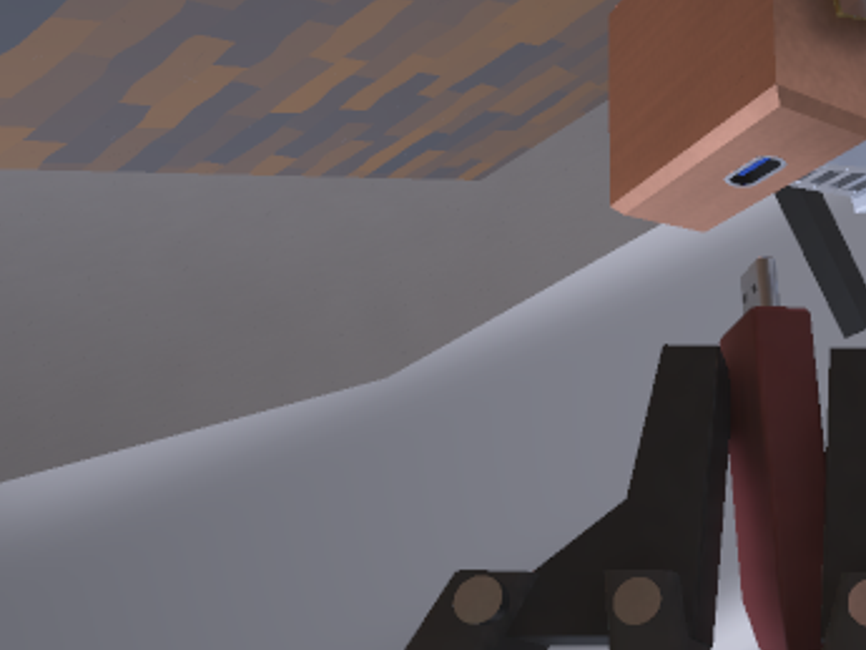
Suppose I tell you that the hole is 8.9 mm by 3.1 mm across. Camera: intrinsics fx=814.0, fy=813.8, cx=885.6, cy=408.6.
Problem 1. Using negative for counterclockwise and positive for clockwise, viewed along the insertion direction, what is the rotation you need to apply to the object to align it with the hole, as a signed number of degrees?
+15°
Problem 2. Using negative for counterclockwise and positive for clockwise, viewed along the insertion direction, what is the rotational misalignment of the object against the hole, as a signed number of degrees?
-15°
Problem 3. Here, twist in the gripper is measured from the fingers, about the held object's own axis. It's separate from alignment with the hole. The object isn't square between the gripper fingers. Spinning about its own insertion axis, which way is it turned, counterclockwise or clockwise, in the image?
clockwise
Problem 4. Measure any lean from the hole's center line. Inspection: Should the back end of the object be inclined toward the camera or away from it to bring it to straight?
The back end should be inclined 2° away from the camera.
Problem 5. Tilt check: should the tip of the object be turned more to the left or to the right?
right
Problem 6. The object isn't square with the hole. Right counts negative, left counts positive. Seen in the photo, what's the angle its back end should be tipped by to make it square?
3°
